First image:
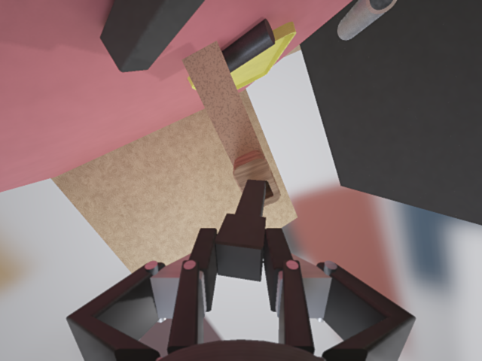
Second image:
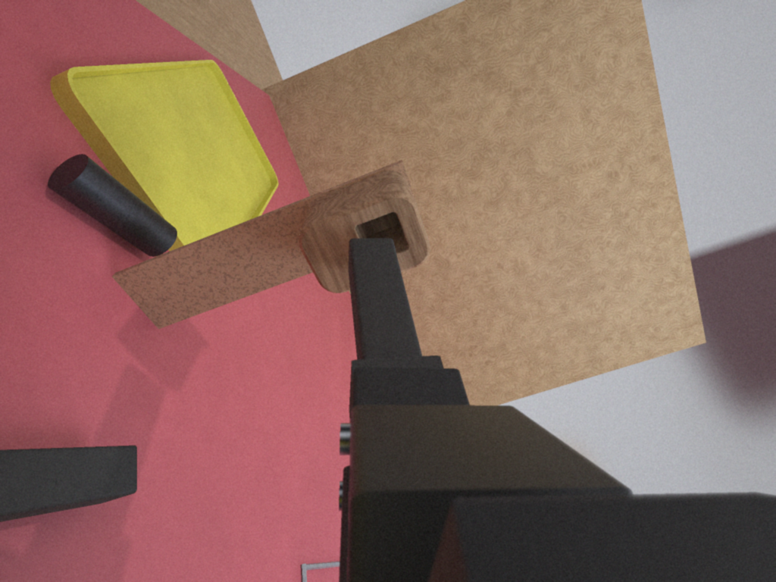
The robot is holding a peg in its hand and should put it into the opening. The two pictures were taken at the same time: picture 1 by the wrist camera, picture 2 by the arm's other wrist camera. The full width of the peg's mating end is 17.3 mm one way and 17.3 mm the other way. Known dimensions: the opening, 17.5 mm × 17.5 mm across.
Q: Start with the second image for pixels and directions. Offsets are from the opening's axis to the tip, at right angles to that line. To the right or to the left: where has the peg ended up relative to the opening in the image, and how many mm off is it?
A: To the left, 5.7 mm
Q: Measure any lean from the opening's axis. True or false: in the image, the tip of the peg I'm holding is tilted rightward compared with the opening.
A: False
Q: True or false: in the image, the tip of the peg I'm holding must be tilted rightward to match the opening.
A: True
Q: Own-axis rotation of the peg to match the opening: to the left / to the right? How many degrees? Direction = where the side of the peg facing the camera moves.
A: 24° left
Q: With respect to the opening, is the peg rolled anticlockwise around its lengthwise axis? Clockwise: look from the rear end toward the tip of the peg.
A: no
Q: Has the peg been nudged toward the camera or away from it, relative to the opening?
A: Away from it
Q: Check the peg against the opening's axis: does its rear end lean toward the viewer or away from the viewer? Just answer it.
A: away
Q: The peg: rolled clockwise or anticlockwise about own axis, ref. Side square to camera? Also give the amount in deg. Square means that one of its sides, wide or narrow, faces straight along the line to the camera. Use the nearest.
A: 11° clockwise
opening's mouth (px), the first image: x=262, y=191
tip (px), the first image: x=256, y=188
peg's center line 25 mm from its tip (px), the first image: x=252, y=202
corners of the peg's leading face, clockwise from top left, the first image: x=246, y=179, x=266, y=180, x=265, y=197, x=246, y=195
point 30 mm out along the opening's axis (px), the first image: x=266, y=206
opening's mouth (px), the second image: x=382, y=238
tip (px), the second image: x=370, y=256
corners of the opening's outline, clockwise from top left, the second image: x=353, y=226, x=395, y=211, x=409, y=249, x=370, y=263
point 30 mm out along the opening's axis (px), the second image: x=387, y=274
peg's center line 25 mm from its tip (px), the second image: x=377, y=299
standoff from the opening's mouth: 4.1 mm
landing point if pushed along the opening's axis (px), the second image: x=369, y=251
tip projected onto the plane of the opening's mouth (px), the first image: x=255, y=186
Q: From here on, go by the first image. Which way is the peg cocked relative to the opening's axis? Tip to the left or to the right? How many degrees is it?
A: 12° right
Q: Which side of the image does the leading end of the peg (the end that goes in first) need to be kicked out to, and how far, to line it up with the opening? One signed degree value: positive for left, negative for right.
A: 12°
